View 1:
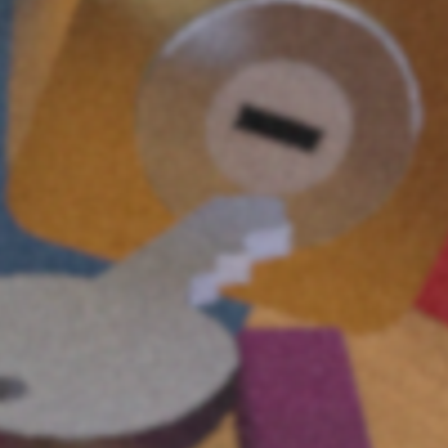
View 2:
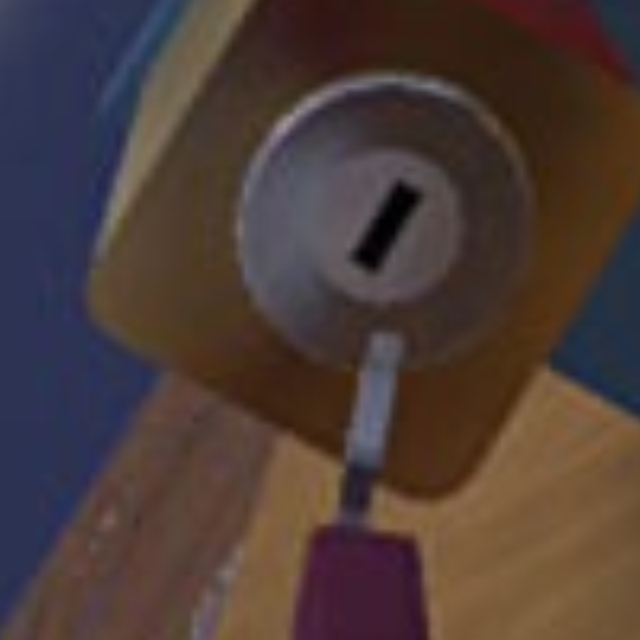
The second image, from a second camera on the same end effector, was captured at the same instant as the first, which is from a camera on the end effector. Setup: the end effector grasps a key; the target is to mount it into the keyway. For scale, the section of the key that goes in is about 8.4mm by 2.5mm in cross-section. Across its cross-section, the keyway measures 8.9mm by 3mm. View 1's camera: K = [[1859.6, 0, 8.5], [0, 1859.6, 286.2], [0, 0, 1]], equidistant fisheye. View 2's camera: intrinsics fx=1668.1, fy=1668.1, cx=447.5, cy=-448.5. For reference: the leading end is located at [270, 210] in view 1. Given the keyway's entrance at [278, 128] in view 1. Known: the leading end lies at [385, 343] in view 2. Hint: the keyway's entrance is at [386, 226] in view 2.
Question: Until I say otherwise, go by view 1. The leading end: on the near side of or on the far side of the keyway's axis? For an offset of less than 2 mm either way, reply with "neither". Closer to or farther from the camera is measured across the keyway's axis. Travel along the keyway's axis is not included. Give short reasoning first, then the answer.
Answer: View 1: leading end at [270, 210], keyway at [278, 128]
View 2: leading end at [385, 343], keyway at [386, 226]
Let g be the gap along the axis, d the offset away from view 1's camera, and s the offset to the right in view 1
s ≈ -2.4 mm
In view 1 it looks 6.9 mm out along the axis: 0.45 g + 0.89 d + 0.01 s = 6.9
In view 2 it looks -1.2 mm across the axis (right is positive): 1.0 d + 0.05 s = -1.2
Solving: g = 17.5 mm, d = -1.1 mm
=> neither

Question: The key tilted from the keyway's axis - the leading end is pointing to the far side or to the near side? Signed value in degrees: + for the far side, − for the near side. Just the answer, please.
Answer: 16

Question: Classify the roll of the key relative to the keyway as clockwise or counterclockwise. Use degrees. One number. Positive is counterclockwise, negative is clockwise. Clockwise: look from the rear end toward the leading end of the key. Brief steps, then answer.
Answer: Across its leading end, its midline runs from [258, 207] to [283, 213]
Matched to the keyway, that would run from [259, 203] to [282, 218]
So it's rolled about 20° counterclockwise
=> 20

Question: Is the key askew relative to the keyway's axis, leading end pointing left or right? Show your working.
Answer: Leading end at [270, 210]
30 mm back along its center line: [108, 331]
If it were straight, that would be at [312, 402]
The difference has a component of 183.3 px left
At about 13.29 px/mm, that's 183.3 / 13.29 = 13.8 mm
Its rear end leans asin(13.8 / 30) = 27° that way, so its leading end points right
=> Right

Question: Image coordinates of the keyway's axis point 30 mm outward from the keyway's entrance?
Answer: [318, 288]

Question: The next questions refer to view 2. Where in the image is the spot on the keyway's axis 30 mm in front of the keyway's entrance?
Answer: [404, 392]

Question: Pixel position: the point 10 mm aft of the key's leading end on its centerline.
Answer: [362, 458]

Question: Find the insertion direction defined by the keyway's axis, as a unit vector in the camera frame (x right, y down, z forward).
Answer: [-0.08, -0.02, 1.00]

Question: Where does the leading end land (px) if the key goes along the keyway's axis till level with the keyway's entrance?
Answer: [376, 253]

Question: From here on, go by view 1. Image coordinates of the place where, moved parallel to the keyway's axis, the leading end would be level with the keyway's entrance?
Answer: [251, 125]

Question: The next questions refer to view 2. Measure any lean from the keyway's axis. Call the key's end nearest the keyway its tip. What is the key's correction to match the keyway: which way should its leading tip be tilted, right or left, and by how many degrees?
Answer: Left, 15 degrees

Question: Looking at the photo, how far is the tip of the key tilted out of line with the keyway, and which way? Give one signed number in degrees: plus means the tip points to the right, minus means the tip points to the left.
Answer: 15°
